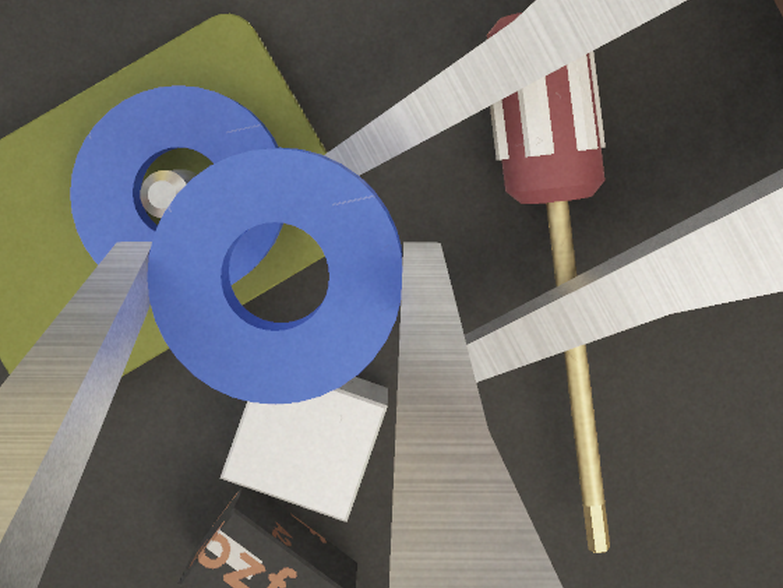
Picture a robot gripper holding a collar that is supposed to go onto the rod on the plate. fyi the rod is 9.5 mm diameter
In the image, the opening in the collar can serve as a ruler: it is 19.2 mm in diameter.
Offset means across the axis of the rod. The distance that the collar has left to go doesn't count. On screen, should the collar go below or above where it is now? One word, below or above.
above

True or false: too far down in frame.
True

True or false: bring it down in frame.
False

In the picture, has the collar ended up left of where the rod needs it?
No
